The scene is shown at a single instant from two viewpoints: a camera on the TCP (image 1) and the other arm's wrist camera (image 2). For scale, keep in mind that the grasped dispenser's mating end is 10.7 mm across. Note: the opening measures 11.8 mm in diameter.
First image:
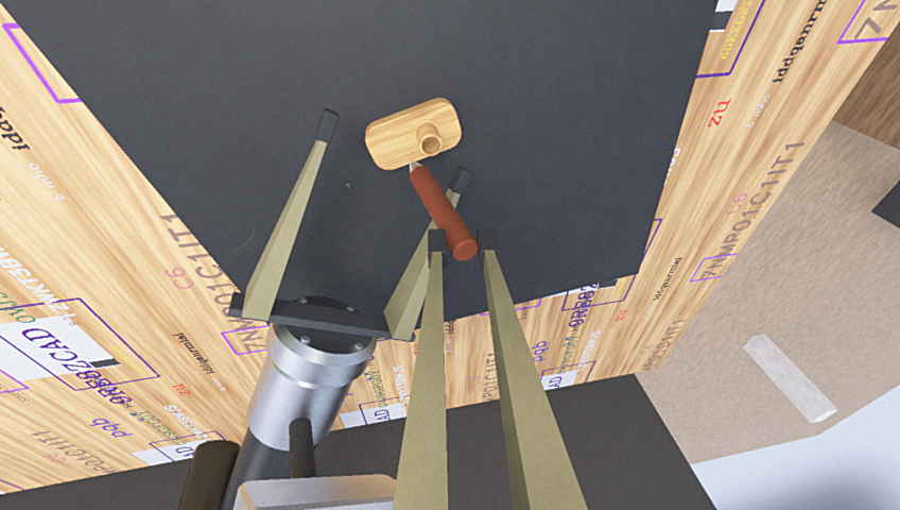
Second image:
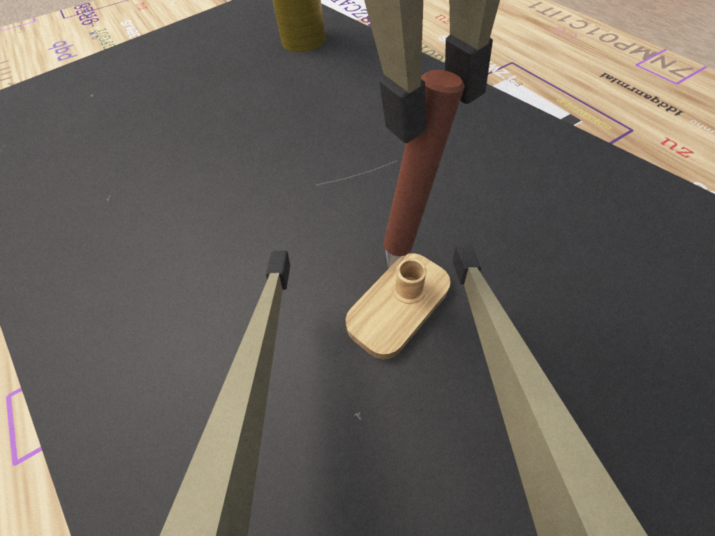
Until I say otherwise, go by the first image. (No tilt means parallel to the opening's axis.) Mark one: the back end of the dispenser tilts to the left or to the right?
right
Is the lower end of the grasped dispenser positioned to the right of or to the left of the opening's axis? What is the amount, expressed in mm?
14 mm left
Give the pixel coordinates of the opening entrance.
x=431, y=145
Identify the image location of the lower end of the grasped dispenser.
x=411, y=161
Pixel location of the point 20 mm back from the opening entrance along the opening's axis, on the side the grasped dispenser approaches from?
x=436, y=161
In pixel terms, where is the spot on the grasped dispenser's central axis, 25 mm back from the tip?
x=424, y=182
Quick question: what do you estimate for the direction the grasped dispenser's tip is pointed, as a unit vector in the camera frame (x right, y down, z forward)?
[-0.35, -0.63, 0.70]
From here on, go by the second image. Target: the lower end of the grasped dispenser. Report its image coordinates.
x=390, y=270
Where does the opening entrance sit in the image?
x=411, y=270
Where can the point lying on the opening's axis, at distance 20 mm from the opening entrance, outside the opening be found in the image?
x=415, y=246
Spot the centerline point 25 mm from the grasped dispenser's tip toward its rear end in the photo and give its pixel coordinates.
x=401, y=231
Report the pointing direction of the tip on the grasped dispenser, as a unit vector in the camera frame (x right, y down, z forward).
[-0.10, 0.62, 0.78]
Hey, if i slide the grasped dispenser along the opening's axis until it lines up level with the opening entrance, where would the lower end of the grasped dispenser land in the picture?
x=390, y=286
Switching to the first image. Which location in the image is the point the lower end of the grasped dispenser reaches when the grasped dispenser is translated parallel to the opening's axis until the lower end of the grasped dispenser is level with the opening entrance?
x=408, y=149
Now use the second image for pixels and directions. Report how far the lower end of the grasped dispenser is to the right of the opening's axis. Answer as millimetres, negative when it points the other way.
-10
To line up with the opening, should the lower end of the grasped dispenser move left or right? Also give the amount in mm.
10 mm right
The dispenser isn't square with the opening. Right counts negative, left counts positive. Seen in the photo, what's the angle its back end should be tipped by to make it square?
7°
